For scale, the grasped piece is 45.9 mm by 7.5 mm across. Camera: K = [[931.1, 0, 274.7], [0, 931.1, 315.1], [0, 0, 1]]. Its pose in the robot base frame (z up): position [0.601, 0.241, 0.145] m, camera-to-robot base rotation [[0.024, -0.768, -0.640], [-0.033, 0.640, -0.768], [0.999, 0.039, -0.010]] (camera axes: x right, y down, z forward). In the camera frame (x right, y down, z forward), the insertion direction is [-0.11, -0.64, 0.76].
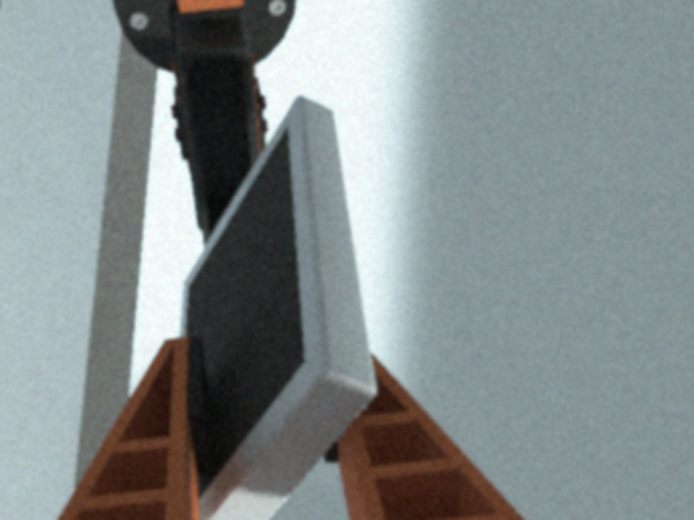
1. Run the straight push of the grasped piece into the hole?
No. Tilt the grasped piece's rear end 5° right, pivoting on its leading end. Twist it 32° counterclockwise, as seen from its rear end. Move the grasped piece 4.2 mm left. Then push it straight in.
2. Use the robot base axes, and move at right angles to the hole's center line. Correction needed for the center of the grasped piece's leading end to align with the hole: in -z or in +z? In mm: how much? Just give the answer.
4.2 mm -z
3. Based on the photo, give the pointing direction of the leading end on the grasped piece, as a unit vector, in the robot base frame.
[0.01, -1.00, -0.06]
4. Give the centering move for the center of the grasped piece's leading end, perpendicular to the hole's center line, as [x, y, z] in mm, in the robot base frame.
[-0.3, 0.6, -4.2]
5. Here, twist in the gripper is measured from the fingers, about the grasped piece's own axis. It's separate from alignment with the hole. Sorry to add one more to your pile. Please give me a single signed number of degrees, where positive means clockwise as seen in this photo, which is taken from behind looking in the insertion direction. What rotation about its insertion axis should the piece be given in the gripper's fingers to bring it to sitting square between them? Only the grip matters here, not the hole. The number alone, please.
-32
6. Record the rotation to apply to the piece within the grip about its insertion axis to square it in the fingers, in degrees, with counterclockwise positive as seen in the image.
+32°
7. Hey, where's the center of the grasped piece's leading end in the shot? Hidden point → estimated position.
(253, 203)
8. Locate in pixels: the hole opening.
(226, 176)
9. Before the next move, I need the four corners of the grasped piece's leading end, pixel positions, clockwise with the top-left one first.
(299, 95), (333, 111), (215, 295), (184, 283)
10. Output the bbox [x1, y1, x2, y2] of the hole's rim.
[188, 57, 259, 277]
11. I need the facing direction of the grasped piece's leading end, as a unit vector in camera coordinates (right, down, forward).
[-0.03, -0.65, 0.76]
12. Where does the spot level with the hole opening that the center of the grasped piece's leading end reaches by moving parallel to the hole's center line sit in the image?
(249, 174)
